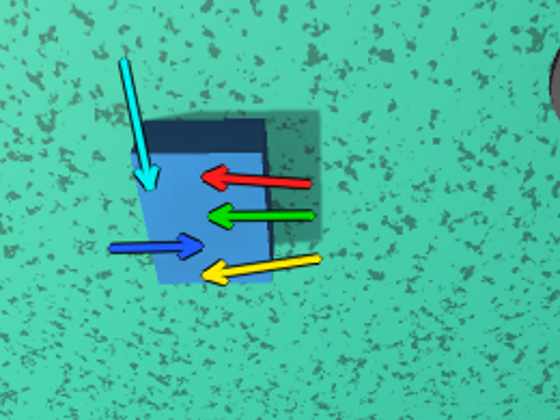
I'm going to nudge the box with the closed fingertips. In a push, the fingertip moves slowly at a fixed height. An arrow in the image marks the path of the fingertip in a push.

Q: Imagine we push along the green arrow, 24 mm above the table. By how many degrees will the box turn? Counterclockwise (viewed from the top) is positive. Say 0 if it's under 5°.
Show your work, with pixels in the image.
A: The push goes from [311, 215] to [212, 216].
In the image, it goes mostly left.
The center of mass is at [210, 204]. Projected to the push's height, it's at [207, 216].
The push's line passes through the center of mass.
Pushing left, through the center of mass, slides it with almost no turn.
Answer: 0
